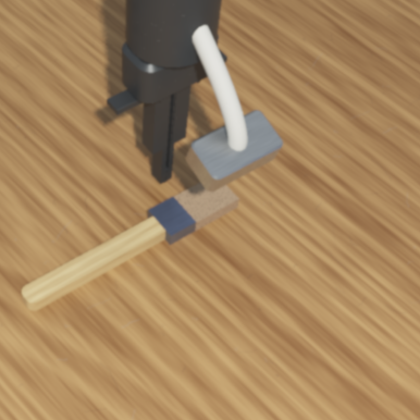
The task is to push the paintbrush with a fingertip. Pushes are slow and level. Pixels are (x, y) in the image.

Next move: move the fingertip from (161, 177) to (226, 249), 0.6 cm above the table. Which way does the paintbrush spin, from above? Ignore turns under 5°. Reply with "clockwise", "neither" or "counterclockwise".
clockwise
